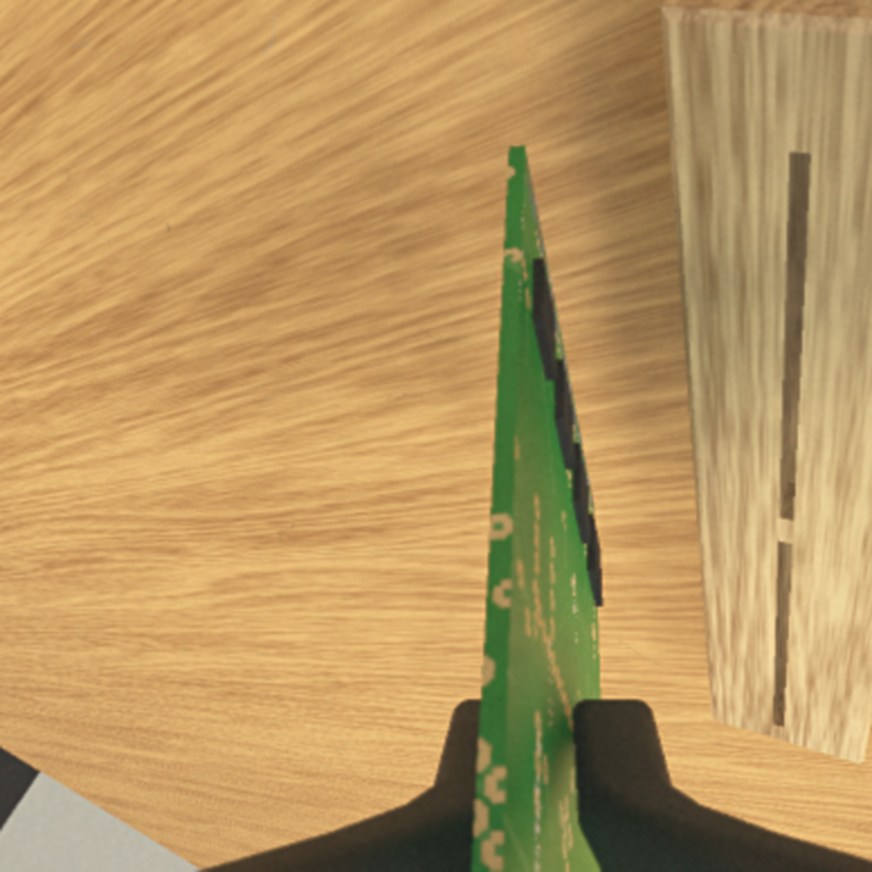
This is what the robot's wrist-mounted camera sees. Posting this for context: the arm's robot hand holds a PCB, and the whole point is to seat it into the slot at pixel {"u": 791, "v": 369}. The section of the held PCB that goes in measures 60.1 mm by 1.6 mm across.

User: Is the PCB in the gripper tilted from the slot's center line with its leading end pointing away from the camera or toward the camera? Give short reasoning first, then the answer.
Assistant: If it were straight, the PCB would be seen about 53° from end-on
It's seen about 47° from end-on
Its back end leans 53 - 47 = 6° toward the camera, so its leading end points away from the camera
Answer: Away
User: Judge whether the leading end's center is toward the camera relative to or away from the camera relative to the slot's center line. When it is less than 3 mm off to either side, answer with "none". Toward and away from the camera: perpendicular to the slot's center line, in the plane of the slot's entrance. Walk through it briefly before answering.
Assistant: Leading end at (559, 355), slot at (791, 369)
Gap along the axis ≈ 5.7 mm
Pushed straight in, it lands at (575, 321)
Its miss has a component of 32.7 px away from the camera
Scale that way ≈ 5.51 px/mm
Offset = 32.7 / 5.51 = 5.9 mm
Answer: Away
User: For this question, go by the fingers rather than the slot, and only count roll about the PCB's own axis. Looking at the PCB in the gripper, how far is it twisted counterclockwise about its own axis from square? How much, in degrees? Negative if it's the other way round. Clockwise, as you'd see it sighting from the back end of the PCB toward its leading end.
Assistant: 8
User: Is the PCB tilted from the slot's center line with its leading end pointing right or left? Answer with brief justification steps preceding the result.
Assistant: Leading end at (559, 355)
50 mm back along its center line: (561, 794)
If it were straight, that would be at (359, 767)
The difference has a component of 199.4 px right
At about 11.74 px/mm, that's 199.4 / 11.74 = 17.0 mm
Its back end leans asin(17.0 / 50) = 20° that way, so its leading end points left
Answer: Left
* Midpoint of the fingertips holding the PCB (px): (552, 717)
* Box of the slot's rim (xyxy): [778, 156, 810, 518]
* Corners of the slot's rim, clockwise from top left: (789, 156), (810, 158), (793, 518), (778, 515)
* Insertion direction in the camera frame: [0.35, -0.71, 0.61]
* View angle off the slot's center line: 49°
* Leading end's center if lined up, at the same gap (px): (780, 407)
